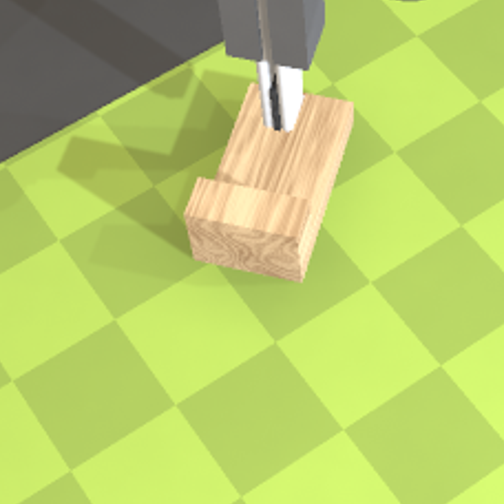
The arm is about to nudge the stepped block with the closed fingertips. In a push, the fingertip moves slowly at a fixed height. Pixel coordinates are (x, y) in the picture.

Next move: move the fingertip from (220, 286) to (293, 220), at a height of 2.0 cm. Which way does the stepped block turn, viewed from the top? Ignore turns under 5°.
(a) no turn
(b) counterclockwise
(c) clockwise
b
